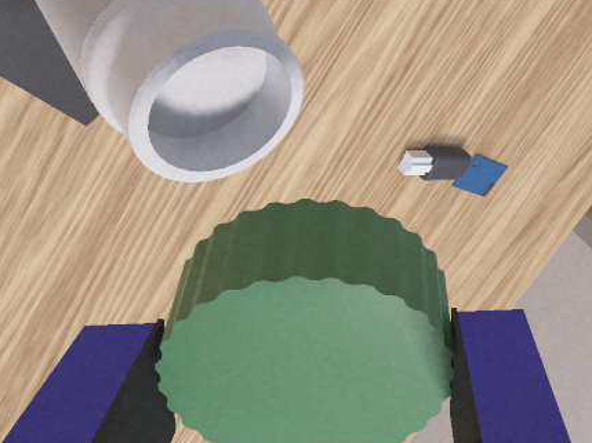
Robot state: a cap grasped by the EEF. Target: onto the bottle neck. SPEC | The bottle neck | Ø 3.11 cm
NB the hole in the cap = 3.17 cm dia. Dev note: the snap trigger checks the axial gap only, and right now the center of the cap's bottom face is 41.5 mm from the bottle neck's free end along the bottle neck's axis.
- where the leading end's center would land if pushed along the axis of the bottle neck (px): (196, 125)
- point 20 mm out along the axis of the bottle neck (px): (277, 183)
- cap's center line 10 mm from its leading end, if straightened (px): (354, 355)
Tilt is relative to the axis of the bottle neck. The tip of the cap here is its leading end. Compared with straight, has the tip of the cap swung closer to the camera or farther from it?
farther
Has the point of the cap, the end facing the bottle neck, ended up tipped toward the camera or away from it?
Away from it
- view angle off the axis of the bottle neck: 43°
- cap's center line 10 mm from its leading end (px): (310, 361)
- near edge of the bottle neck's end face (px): (183, 52)
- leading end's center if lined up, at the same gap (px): (348, 279)
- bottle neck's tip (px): (223, 111)
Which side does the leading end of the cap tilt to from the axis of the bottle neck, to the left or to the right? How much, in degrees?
27° right
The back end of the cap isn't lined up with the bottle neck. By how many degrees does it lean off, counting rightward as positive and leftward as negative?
-27°
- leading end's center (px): (315, 299)
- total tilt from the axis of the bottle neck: 33°
